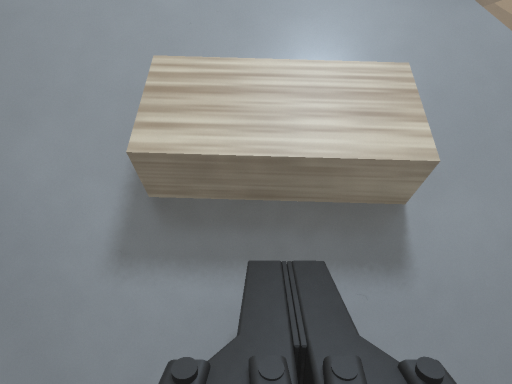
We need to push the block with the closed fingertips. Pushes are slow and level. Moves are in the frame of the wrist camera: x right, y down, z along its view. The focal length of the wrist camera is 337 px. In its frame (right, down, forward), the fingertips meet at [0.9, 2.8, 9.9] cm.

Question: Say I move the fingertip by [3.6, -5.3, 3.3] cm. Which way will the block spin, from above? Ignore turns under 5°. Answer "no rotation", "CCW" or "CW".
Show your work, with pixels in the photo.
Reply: The push goes from [285, 286] to [370, 127].
In the photo, it goes mostly up.
The center of mass is at [279, 129]. Projected to the push's height, it's at [278, 134].
The push's line passes right of the center of mass.
Pushing up, right of the center of mass, turns it counterclockwise.
Answer: CCW

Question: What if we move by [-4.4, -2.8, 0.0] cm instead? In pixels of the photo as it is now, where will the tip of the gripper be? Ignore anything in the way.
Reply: [135, 191]

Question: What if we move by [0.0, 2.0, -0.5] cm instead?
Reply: [286, 362]
